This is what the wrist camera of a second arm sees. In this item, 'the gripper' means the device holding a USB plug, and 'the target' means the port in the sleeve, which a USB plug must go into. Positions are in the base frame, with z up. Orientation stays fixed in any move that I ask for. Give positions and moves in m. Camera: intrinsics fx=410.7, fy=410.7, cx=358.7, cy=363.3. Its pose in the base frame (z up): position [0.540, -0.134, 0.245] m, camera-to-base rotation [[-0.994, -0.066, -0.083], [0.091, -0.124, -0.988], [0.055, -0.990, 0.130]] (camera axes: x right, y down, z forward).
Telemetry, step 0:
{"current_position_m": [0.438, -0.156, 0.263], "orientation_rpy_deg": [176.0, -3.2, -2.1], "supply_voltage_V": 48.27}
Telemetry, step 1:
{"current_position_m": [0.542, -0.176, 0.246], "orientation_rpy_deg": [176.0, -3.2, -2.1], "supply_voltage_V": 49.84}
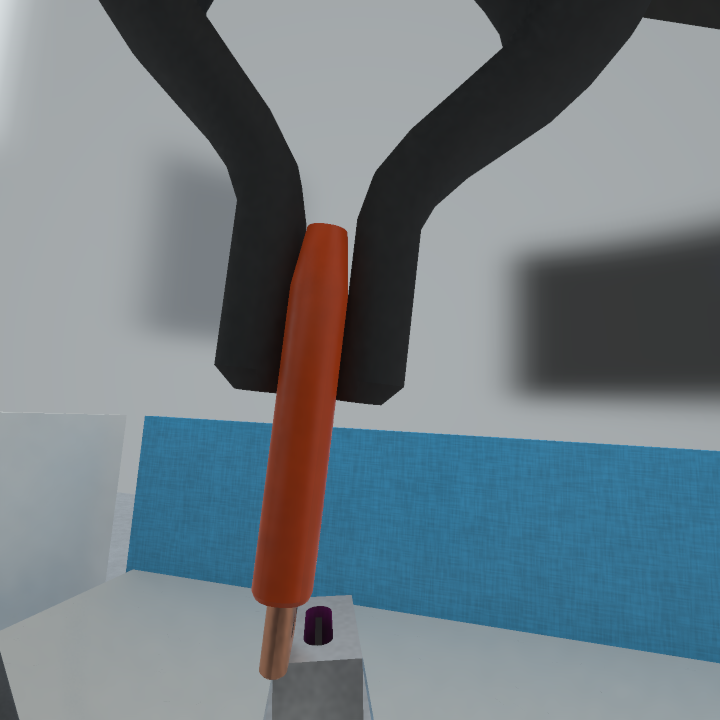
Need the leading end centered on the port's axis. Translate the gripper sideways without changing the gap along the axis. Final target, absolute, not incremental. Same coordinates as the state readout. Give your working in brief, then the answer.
Now at [0.542, -0.176, 0.246]
Move by [-0.004, -0.006, 0.000]
x: 0.542 - 0.004 = 0.538
y: -0.176 - 0.006 = -0.182
z: 0.246 + 0.000 = 0.246
Final answer: [0.538, -0.182, 0.246]
